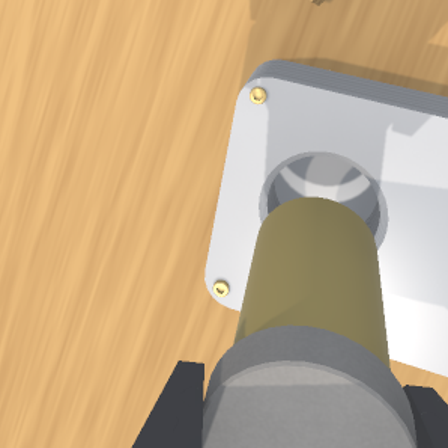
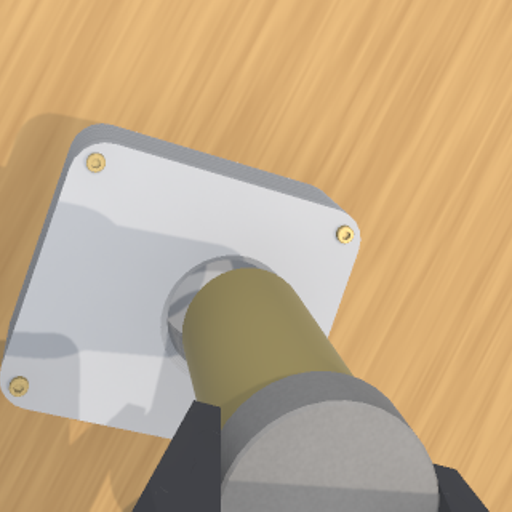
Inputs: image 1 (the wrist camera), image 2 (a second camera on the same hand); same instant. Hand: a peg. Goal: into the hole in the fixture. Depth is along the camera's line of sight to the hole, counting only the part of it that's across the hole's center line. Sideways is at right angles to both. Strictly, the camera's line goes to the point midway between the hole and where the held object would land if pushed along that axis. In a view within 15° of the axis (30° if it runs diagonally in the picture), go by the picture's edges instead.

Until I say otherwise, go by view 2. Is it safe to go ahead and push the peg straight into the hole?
Not yet. Swing the peg's tail end 3° further from the camera, pivoting on its tip. Shift the peg 3 mm to the left and 3 mm further from the camera. Then slide it straight in.

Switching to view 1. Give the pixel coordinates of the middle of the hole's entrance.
[322, 212]

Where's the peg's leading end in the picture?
[315, 252]

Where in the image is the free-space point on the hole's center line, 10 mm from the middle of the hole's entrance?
[319, 230]

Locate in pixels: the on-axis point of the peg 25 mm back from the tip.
[312, 318]

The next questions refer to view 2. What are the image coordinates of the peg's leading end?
[244, 330]

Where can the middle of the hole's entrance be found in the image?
[227, 320]

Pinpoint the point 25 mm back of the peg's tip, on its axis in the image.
[271, 389]

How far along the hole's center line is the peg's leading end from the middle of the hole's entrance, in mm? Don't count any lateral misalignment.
13 mm

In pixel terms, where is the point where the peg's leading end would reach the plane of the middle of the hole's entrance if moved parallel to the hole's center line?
[232, 303]

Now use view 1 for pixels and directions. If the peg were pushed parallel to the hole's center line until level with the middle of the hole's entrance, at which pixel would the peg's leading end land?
[319, 228]
